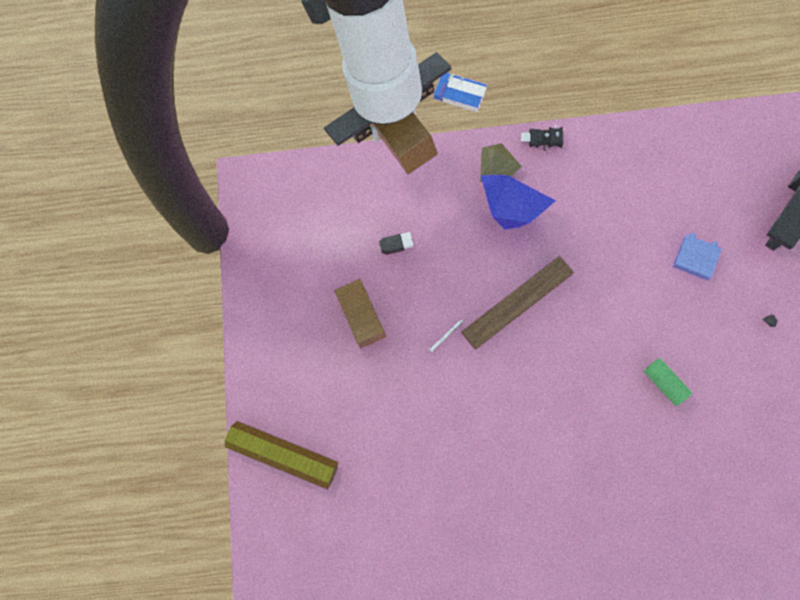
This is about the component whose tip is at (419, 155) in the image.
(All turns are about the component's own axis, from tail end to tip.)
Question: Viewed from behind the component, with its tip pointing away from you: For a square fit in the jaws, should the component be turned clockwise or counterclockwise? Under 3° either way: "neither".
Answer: counterclockwise
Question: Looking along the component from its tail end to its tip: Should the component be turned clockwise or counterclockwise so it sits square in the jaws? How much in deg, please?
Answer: 7° counterclockwise
